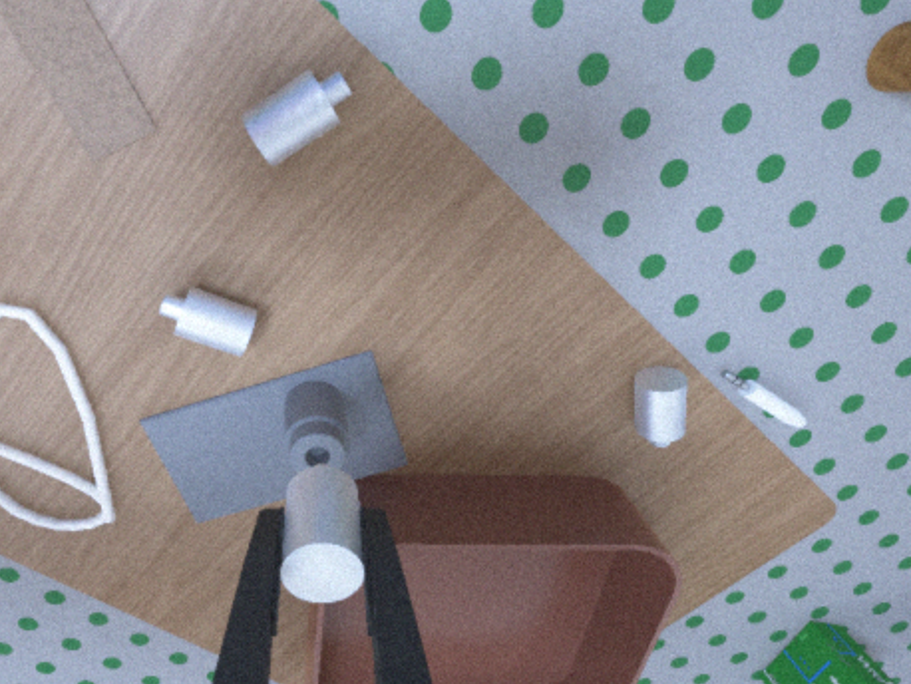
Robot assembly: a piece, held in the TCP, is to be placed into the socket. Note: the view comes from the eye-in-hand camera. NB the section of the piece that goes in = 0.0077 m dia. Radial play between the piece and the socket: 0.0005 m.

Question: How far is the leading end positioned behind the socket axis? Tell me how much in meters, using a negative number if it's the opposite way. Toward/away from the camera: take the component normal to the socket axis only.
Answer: -0.0299

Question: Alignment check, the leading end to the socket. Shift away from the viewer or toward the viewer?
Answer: Away

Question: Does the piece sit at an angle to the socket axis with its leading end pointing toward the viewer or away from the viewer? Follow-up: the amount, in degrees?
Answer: Away, 0.5°
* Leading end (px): (322, 475)
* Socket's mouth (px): (317, 457)
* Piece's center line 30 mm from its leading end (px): (322, 571)
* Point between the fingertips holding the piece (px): (322, 516)
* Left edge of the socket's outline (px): (304, 458)
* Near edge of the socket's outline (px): (316, 447)
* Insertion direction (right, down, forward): [-0.05, -0.45, 0.89]
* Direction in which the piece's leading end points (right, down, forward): [0.00, -0.45, 0.90]
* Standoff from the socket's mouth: 0.0440 m
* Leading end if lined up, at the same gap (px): (324, 559)
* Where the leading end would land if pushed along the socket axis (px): (315, 383)
